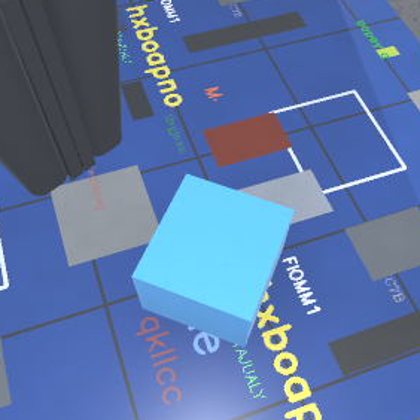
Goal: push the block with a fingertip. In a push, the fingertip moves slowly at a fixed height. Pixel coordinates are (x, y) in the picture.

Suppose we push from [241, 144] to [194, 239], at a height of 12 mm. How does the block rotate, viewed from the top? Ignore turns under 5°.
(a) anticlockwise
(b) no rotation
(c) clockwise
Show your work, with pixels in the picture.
In the picture, it goes mostly down.
The center of mass is at [215, 260].
The push's line passes left of the center of mass.
Pushing down, left of the center of mass, turns it counterclockwise.
Answer: a
